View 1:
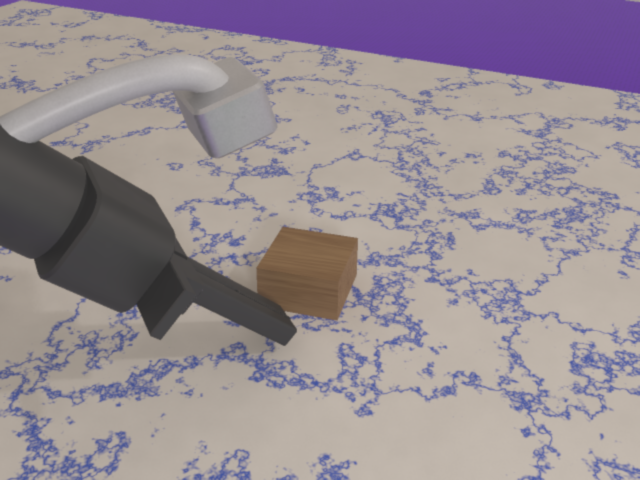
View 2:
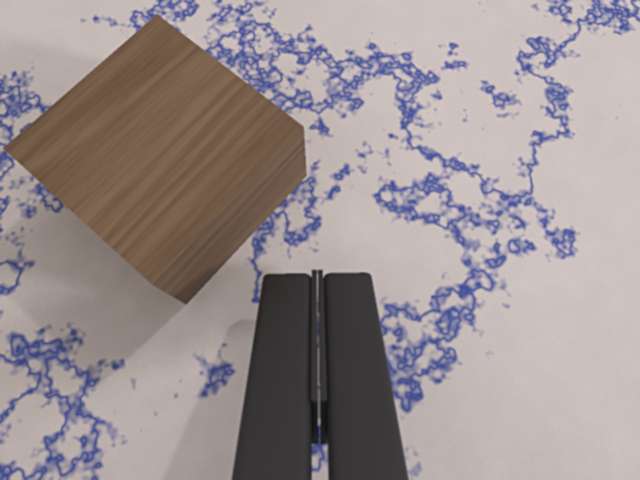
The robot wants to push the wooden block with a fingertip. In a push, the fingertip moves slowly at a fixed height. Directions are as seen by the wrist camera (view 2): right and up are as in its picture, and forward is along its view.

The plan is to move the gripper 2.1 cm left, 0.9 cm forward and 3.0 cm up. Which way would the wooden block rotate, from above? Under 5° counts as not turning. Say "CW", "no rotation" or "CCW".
CCW

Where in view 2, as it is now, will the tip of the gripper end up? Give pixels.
(233, 164)

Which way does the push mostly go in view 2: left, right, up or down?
up

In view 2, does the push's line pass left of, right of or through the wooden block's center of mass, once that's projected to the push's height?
Right of it
